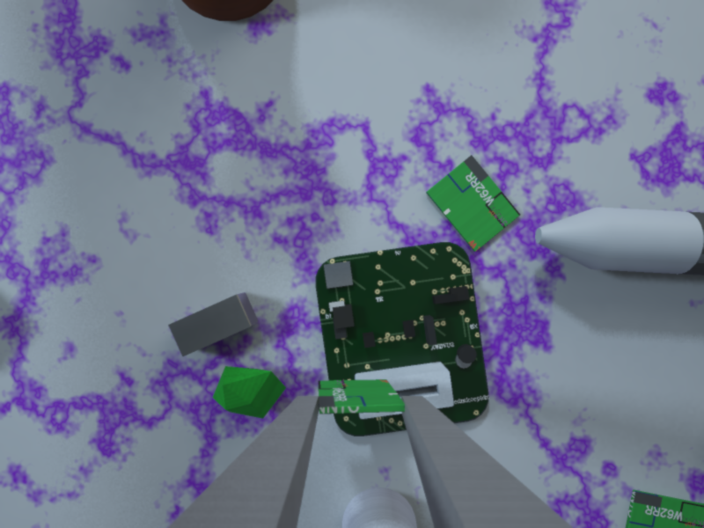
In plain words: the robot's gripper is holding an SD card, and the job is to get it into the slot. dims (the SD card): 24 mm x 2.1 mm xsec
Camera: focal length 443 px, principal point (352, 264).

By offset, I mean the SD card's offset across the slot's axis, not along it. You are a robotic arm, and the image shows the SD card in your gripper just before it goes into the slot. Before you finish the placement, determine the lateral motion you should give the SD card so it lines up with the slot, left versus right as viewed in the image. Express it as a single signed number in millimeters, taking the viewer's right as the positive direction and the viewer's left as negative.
+17.5 mm
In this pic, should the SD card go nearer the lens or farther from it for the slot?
Farther
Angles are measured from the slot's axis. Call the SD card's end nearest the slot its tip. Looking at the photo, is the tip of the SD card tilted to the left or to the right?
To the left.
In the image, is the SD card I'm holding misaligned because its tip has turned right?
No
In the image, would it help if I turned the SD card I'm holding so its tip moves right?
Yes
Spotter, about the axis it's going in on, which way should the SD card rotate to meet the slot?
Counterclockwise
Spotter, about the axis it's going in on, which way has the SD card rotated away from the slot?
Clockwise
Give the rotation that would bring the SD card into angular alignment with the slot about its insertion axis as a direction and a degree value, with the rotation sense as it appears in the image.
anticlockwise 8 deg
